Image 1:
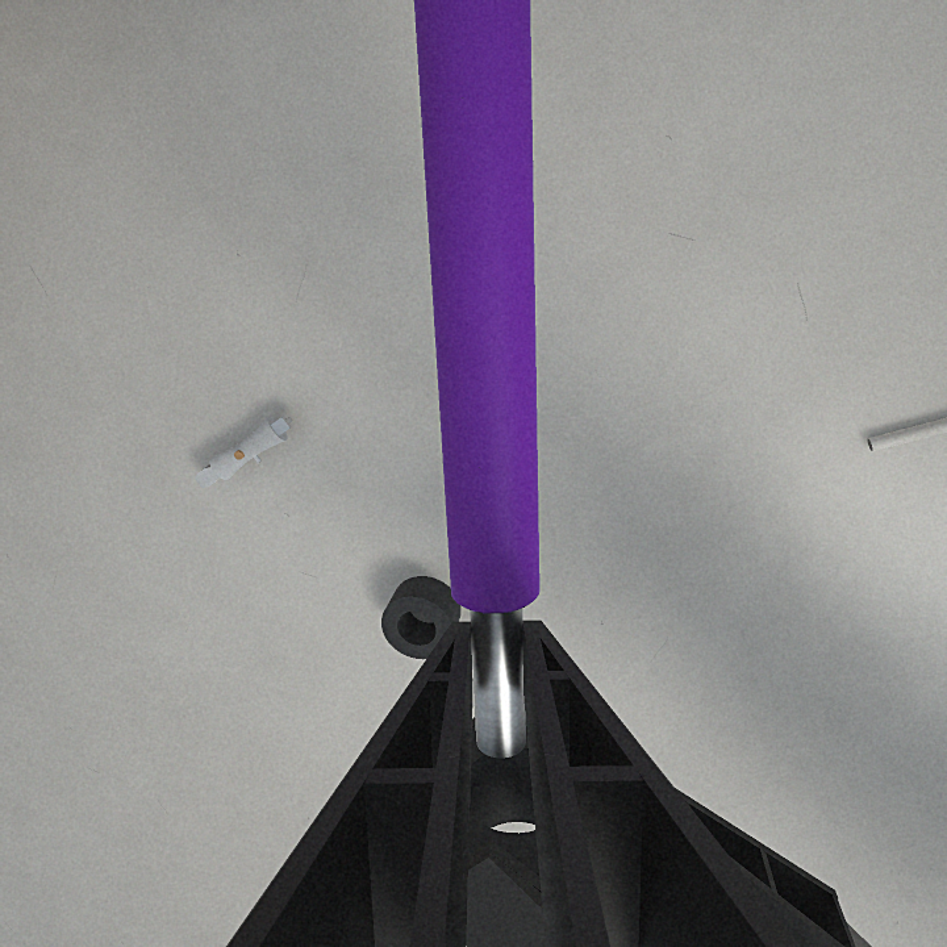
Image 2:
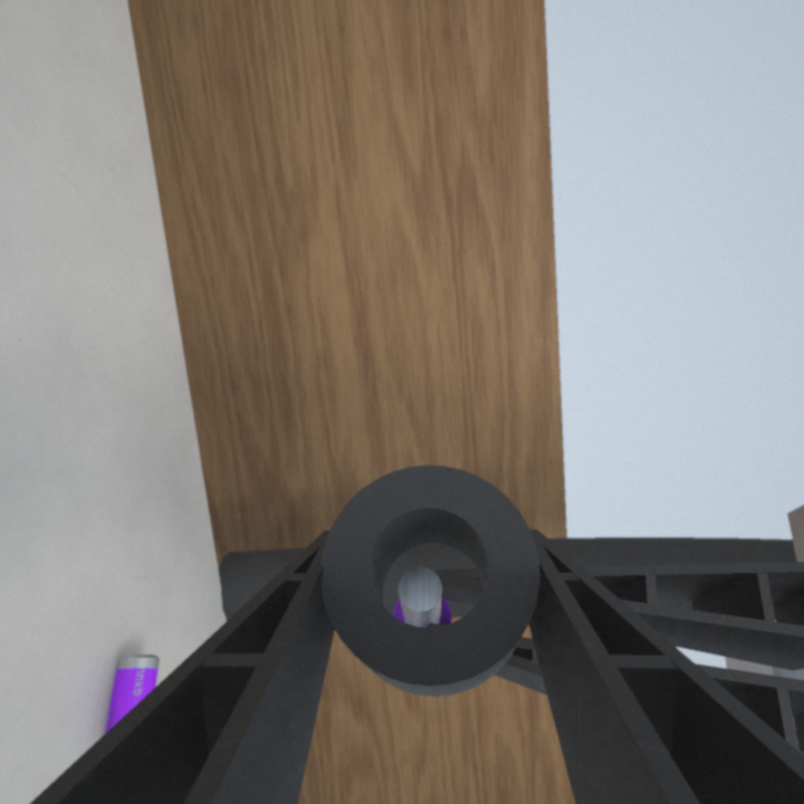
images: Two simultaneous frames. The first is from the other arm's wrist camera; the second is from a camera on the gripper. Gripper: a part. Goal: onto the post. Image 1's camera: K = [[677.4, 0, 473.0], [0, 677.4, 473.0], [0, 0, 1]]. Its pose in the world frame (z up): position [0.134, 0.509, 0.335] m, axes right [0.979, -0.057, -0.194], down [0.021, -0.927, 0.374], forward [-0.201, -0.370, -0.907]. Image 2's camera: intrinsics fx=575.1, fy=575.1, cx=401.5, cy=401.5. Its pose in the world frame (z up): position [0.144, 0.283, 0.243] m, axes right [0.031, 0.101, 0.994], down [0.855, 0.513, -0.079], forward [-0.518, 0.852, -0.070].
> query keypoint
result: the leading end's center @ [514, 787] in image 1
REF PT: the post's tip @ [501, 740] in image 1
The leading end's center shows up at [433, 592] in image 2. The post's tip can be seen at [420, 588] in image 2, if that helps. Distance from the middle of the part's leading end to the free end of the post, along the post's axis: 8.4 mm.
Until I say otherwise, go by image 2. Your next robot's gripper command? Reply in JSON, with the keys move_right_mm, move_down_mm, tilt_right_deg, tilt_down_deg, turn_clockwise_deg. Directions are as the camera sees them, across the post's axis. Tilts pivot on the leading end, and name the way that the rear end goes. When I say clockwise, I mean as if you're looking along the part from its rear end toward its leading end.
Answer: {"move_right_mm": -2.7, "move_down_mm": -2.7, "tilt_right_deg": 2, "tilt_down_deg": 0, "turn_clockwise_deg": 0}
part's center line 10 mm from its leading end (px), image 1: [516, 825]
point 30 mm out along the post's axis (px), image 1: [505, 859]
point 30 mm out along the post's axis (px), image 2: [417, 547]
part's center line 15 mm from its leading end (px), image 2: [429, 573]
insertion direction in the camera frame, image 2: [0.04, 0.52, 0.86]
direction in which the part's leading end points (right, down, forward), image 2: [0.09, 0.52, 0.85]
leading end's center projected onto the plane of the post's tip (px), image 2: [433, 601]
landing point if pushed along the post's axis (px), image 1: [513, 751]

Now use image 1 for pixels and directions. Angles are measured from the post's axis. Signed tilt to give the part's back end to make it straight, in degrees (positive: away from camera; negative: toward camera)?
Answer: -2°

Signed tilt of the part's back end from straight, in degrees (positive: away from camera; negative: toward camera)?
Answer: +2°
